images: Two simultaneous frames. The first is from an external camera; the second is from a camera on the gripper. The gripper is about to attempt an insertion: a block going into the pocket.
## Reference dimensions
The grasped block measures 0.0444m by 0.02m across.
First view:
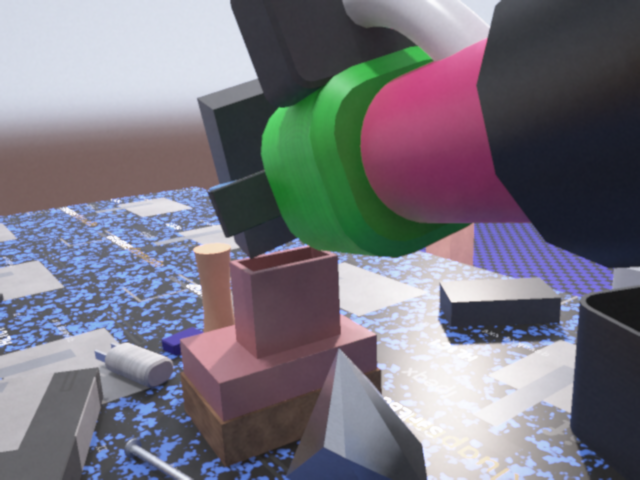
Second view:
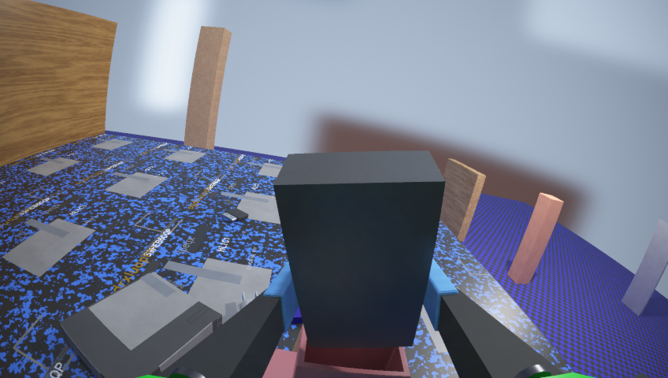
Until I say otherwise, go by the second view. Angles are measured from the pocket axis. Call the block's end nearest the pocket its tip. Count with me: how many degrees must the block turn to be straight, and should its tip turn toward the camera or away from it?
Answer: 17 degrees, toward the camera.

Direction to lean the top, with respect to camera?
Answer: Away from the camera.

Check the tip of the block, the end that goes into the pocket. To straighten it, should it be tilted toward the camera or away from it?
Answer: Toward the camera

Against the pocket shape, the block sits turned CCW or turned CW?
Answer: CW

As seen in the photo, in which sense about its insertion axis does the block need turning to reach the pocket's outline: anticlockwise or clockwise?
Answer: anticlockwise

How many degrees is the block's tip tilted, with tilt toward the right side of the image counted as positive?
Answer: 10°

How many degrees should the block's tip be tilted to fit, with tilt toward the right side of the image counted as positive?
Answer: -10°

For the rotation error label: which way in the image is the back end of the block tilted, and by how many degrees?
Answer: Left, 10°

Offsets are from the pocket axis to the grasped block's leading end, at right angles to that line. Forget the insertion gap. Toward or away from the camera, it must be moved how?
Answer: Toward the camera

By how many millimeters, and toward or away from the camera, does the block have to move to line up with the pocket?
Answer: 2.6 mm toward the camera.

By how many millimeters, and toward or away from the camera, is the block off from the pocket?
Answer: 2.6 mm away from the camera.

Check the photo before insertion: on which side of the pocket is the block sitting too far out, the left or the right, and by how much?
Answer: The left, 0.7 mm

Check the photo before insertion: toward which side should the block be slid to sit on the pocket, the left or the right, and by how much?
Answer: The right, 0.7 mm

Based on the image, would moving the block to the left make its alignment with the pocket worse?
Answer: Yes
